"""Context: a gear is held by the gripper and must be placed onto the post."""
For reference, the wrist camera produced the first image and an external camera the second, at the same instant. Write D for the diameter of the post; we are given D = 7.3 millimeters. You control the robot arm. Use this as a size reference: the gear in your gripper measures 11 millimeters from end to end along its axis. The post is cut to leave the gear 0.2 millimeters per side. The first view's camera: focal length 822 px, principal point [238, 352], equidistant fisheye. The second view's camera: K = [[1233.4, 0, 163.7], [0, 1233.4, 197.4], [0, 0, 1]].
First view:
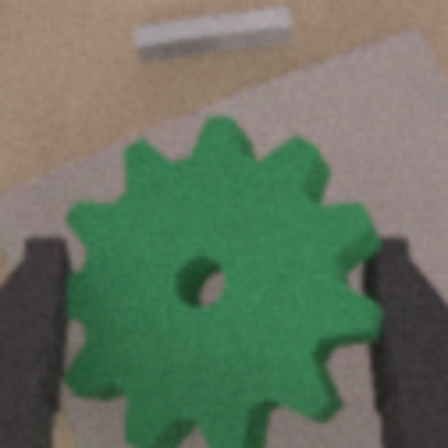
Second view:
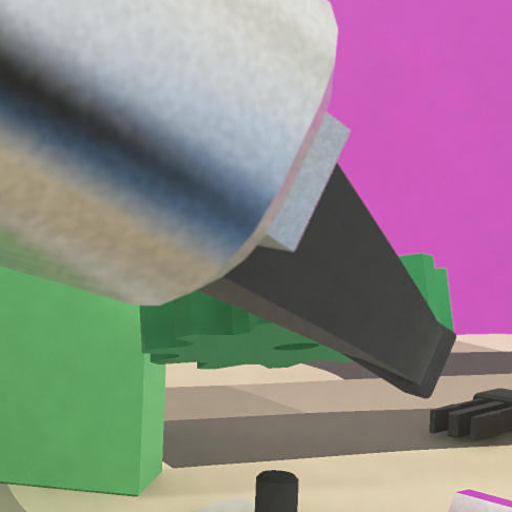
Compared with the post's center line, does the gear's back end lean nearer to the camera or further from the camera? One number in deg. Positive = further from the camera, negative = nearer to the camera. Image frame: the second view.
16
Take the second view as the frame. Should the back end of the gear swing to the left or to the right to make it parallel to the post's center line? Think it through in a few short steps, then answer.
Leading end at [296, 346]
10 mm back along its center line: [291, 289]
If it were straight, that would be at [298, 288]
The difference has a component of 7.4 px to the left
At about 5.87 px/mm, that's 7.4 / 5.87 = 1.3 mm
Its back end leans asin(1.3 / 10) = 7° that way, so its leading end points to the right
So: Right
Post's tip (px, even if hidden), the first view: [218, 320]
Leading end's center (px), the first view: [223, 296]
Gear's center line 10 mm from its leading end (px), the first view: [202, 283]
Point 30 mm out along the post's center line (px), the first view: [212, 300]
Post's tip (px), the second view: [277, 474]
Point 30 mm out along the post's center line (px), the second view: [284, 299]
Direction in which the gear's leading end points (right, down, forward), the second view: [0.06, 0.96, -0.27]
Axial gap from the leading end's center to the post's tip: 22.1 mm
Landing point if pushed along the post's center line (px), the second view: [291, 475]
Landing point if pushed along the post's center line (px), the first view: [227, 311]
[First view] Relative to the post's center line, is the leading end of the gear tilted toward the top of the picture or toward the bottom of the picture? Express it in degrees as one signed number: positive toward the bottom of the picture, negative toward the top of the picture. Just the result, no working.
4
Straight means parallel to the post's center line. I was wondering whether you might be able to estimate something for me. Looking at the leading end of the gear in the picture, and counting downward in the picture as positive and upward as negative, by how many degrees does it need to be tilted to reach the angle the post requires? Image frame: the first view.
-4°
